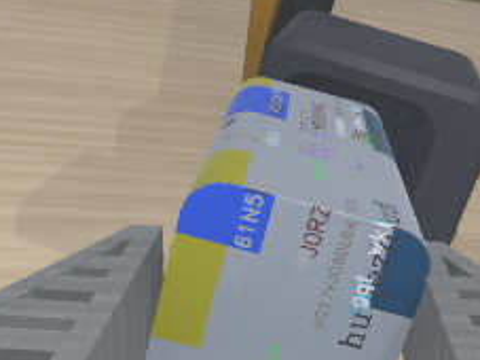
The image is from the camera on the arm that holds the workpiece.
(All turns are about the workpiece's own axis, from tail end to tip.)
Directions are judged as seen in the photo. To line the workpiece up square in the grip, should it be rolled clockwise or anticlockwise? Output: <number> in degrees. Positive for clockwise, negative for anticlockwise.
-13

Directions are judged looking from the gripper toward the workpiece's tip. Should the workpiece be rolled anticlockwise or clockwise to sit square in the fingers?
anticlockwise

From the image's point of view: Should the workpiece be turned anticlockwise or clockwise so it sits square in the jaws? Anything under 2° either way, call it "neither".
anticlockwise

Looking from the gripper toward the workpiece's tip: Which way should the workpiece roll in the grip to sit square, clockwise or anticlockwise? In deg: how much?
anticlockwise, 13°
